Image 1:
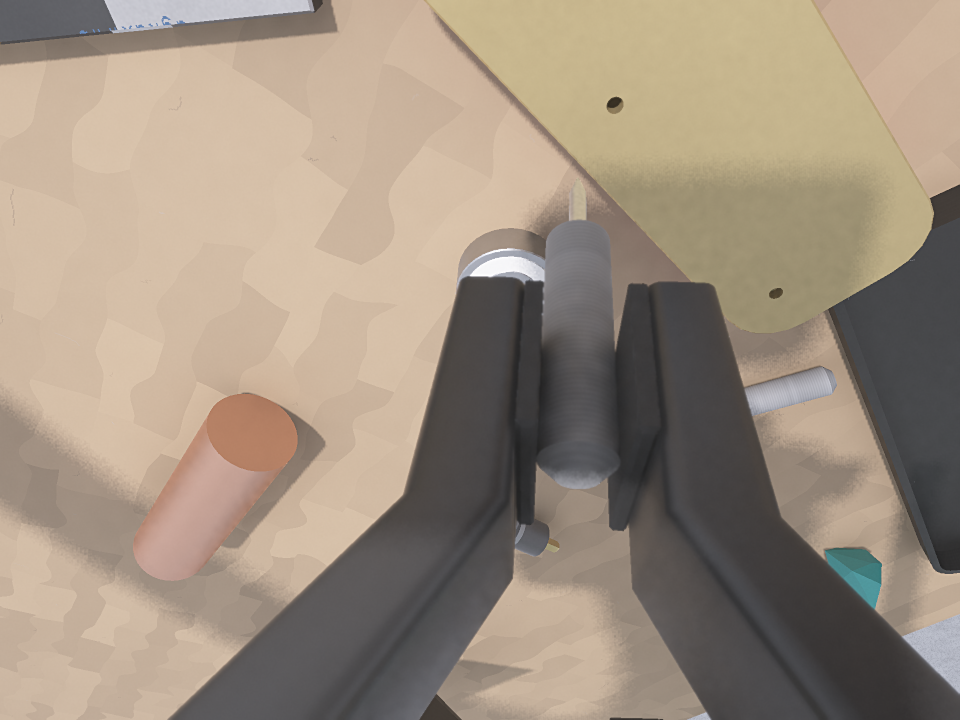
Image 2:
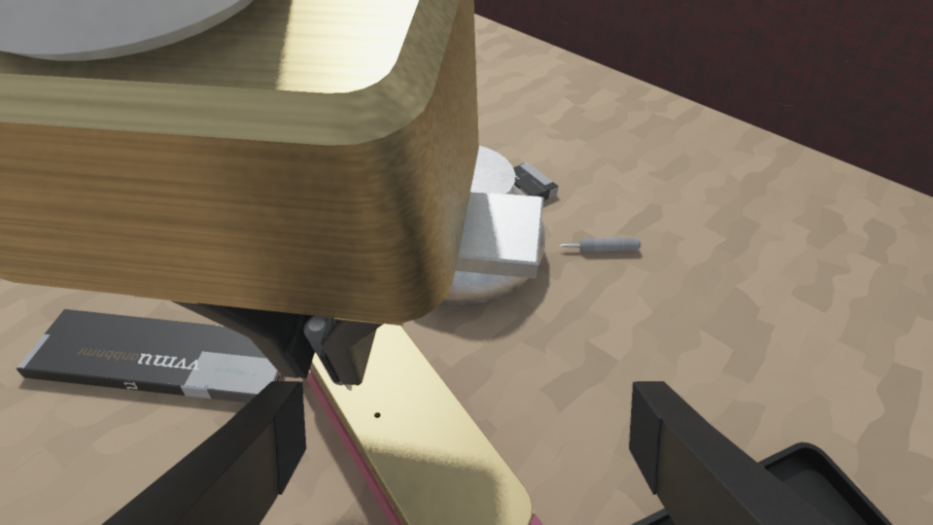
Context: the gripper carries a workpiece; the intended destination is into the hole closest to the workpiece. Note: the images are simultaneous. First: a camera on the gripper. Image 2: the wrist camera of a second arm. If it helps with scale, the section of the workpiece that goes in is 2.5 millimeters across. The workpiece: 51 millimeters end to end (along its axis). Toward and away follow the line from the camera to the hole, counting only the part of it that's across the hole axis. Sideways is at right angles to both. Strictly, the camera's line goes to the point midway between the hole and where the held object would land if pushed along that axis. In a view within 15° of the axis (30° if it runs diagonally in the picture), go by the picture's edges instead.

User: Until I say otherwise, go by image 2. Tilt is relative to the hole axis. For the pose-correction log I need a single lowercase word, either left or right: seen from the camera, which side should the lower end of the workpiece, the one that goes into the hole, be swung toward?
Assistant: left
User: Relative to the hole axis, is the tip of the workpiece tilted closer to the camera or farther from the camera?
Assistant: farther
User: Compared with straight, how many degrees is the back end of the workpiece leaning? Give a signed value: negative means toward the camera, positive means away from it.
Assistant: -8°
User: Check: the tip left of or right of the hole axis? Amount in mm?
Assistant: left, 8.7 mm
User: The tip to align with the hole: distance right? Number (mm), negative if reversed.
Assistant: 8.7
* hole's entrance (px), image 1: (615, 105)
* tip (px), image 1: (577, 178)
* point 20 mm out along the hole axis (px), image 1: (632, 154)
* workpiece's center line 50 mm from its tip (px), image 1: (577, 471)
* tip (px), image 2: (351, 390)
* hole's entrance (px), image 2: (377, 415)
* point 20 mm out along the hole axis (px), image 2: (374, 387)
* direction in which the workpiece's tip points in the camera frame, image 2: [0.04, 0.59, 0.80]
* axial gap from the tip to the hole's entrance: 20.7 mm
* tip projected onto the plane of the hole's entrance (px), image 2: (355, 419)
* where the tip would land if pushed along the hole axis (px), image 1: (567, 125)
